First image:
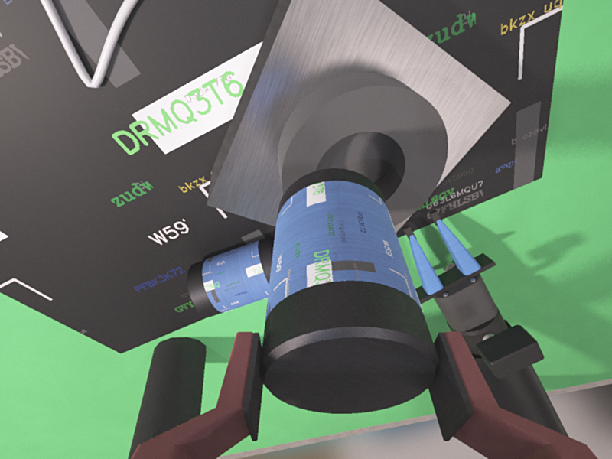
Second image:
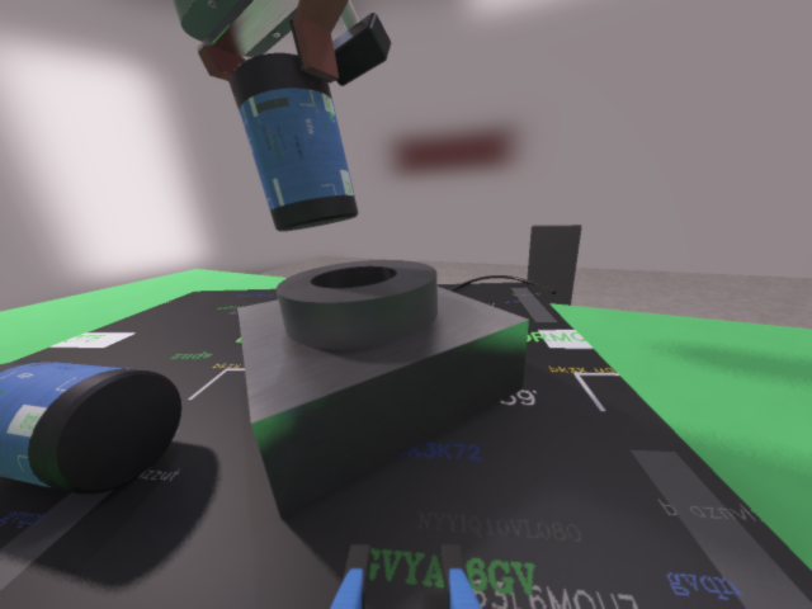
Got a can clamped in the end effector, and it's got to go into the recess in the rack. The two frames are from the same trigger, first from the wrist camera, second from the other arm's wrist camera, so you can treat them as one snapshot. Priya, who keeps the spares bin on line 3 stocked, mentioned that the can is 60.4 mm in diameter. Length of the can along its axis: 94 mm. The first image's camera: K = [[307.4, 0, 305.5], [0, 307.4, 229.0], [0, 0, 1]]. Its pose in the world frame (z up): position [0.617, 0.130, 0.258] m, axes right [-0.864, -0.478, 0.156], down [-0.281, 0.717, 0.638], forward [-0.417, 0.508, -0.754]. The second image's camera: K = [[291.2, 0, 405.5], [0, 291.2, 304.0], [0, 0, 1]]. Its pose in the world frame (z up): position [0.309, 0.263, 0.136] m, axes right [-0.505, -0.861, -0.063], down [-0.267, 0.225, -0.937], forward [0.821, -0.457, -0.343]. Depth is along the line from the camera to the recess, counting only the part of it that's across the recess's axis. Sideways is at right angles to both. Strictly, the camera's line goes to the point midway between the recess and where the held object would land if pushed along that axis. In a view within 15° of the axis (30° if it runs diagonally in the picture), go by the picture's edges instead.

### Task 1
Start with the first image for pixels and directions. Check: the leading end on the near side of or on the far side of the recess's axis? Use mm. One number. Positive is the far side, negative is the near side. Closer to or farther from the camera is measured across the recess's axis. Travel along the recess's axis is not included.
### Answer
-12.0
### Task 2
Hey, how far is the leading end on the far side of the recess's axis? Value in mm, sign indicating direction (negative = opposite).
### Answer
-12.0
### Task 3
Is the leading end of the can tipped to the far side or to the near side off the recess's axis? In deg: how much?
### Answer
4° to the far side
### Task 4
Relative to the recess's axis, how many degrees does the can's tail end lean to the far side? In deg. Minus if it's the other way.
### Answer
-4
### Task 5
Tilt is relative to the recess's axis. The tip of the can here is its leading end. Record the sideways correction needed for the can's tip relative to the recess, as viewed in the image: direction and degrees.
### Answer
Left, 8°
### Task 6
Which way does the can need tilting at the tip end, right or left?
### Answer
Left
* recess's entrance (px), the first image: [360, 176]
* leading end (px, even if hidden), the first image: [331, 213]
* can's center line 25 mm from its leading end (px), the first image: [334, 243]
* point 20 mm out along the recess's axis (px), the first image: [369, 193]
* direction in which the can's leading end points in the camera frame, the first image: [0.00, -0.64, 0.76]
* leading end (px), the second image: [319, 224]
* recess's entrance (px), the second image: [354, 275]
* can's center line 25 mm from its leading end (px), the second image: [309, 188]
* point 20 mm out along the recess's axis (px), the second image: [351, 248]
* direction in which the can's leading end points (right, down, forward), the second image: [0.19, 0.95, 0.26]
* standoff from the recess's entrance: 37.2 mm
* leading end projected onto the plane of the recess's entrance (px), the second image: [327, 273]
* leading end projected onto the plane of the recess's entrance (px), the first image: [319, 180]
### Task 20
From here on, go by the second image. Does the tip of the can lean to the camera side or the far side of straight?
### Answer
It leans to the camera side, by 6°.
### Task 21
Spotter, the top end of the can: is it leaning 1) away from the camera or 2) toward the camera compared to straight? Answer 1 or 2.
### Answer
1
